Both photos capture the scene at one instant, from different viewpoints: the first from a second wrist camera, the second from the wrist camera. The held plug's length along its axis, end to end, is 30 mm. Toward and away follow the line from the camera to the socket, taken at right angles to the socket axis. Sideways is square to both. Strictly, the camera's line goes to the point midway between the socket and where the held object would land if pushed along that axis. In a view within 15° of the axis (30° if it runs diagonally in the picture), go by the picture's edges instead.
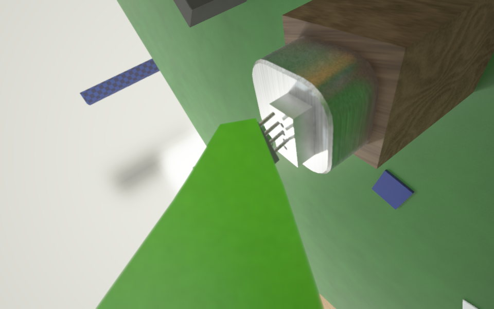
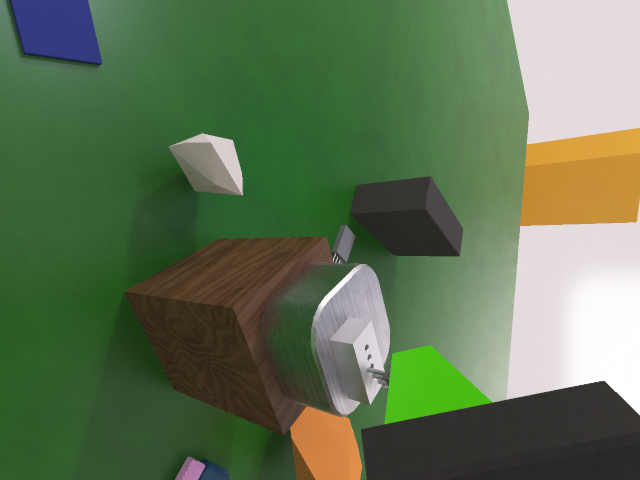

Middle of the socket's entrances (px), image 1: (283, 137)
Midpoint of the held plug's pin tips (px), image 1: (281, 126)
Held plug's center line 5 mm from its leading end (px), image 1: (269, 136)
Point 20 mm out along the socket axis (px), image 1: (235, 169)
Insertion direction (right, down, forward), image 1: [0.81, -0.53, 0.25]
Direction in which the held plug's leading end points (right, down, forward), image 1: [0.73, -0.63, 0.27]
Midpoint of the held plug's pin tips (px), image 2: (376, 378)
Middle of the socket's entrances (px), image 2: (370, 362)
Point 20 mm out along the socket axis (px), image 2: (437, 376)
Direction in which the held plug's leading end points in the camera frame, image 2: [-0.72, 0.04, 0.70]
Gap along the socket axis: 0.8 mm
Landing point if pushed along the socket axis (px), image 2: (374, 377)
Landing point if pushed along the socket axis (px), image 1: (283, 125)
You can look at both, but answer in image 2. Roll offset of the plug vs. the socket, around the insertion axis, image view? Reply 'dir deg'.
ccw 22
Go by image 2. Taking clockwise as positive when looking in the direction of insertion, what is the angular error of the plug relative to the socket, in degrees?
-22°
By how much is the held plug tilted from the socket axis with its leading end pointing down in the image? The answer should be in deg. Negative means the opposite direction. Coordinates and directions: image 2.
-1
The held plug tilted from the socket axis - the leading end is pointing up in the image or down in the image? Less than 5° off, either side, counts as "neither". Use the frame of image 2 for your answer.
neither
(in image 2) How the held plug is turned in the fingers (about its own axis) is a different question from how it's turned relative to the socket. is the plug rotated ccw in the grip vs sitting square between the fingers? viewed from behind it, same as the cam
yes
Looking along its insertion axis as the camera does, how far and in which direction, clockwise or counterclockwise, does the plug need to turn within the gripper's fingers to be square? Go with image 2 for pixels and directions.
It needs to turn 22° clockwise in the fingers.
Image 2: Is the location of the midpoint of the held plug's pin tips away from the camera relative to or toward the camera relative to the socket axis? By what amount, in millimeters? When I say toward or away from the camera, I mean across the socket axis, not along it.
3.6 mm away
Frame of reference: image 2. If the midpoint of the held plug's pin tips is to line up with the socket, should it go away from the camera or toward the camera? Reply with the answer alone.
Toward
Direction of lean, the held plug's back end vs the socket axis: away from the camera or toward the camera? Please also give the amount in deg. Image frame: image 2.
7° toward
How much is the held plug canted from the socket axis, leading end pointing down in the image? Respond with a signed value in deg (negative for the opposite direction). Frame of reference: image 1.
-7
